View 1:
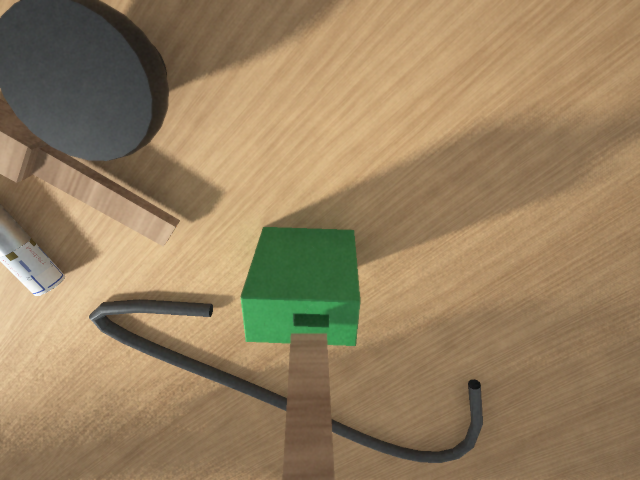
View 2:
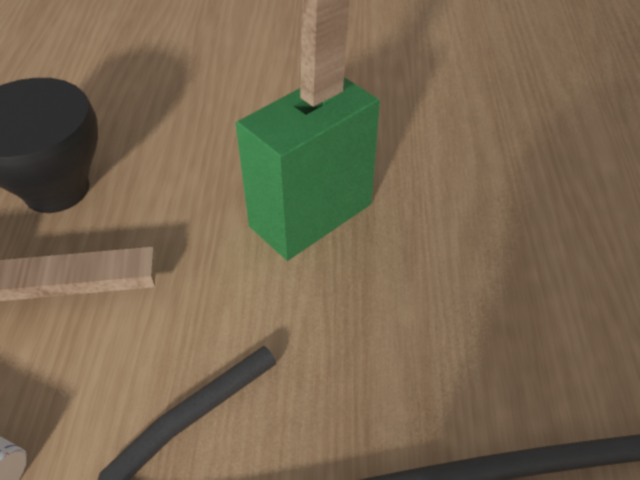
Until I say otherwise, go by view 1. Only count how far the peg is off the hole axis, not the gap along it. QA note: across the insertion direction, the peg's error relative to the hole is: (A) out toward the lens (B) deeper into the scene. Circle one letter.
B
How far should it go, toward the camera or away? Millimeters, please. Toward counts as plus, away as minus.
+4 mm
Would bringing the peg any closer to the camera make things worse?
No
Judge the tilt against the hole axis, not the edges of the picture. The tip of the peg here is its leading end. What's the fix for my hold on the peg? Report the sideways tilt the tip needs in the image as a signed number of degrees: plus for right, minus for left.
3.2°
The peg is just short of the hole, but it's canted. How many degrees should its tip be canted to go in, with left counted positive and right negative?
-3.2°
